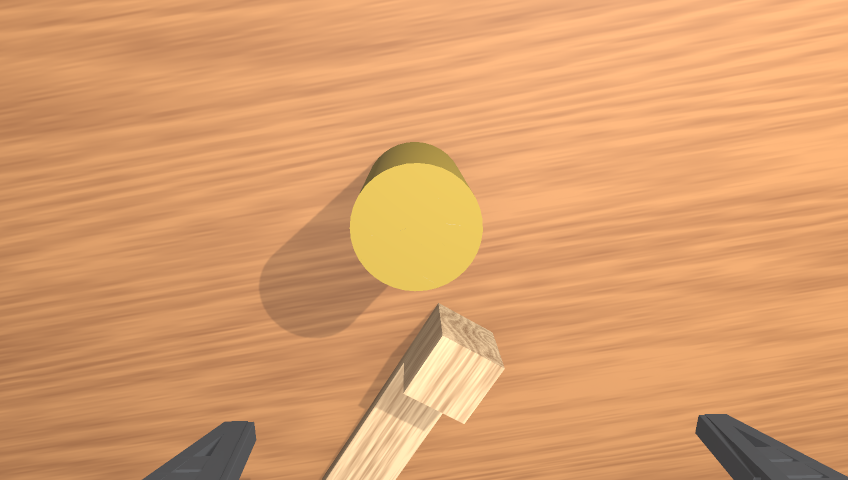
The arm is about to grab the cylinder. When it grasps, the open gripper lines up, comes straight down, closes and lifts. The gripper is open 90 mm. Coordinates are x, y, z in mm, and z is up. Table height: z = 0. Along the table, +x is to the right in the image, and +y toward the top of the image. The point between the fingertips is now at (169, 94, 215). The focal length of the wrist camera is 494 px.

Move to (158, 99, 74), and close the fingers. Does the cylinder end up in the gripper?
Yes

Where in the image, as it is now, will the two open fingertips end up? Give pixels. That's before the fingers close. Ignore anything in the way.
(321, 222) and (512, 221)

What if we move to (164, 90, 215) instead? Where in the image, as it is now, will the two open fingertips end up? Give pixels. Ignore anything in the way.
(234, 448) and (670, 441)

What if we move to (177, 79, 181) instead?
(327, 395) and (648, 390)

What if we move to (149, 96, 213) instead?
(158, 418) and (600, 411)
